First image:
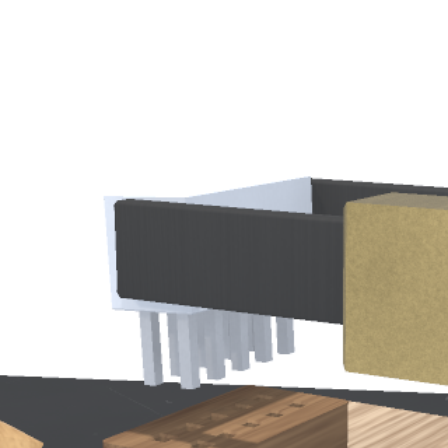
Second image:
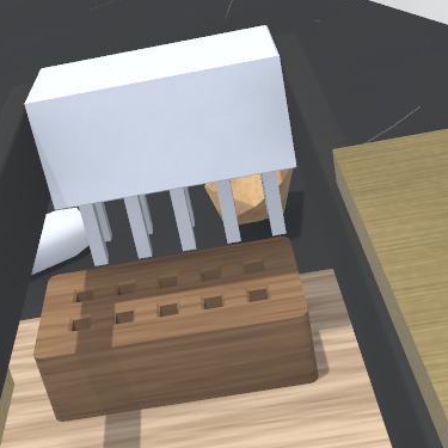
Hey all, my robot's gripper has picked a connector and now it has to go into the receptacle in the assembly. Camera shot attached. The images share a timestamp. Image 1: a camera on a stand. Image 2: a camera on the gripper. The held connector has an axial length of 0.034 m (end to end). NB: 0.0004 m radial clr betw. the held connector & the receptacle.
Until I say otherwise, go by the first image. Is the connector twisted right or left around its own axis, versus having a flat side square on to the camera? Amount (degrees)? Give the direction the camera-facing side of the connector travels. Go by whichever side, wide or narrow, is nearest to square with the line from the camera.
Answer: left, 35 degrees
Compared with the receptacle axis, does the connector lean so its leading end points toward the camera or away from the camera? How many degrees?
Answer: toward, 2 degrees
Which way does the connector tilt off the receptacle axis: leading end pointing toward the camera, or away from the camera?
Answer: toward
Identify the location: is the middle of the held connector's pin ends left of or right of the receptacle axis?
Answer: left
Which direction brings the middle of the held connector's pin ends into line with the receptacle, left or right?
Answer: right
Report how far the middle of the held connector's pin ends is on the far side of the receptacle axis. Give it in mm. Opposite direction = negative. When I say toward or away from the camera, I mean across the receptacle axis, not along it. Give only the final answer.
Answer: 8
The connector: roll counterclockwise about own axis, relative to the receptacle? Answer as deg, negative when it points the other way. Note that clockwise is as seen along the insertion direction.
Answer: 0
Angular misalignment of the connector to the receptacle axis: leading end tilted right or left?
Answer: right
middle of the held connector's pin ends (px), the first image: (222, 367)
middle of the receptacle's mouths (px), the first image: (232, 420)
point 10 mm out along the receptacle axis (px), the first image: (231, 366)
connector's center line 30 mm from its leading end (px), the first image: (213, 205)
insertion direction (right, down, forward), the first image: [-0.02, 0.96, 0.27]
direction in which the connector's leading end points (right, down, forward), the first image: [0.03, 0.97, 0.24]
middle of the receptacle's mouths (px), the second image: (168, 293)
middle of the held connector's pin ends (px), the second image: (189, 235)
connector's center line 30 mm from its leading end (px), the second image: (155, 83)
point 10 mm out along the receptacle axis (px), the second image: (156, 248)
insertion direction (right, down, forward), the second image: [0.20, 0.88, 0.43]
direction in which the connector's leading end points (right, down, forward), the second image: [0.20, 0.91, 0.37]
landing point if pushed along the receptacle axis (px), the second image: (196, 269)
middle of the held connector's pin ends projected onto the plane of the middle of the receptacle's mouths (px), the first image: (223, 408)
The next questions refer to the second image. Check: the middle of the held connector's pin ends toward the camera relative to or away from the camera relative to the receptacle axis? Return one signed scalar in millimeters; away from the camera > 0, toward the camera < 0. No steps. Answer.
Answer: 5
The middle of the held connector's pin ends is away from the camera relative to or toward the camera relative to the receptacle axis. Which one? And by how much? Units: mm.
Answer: away, 5 mm
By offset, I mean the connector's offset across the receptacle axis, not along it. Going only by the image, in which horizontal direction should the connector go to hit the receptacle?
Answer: Leftward
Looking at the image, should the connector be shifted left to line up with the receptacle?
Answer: Yes
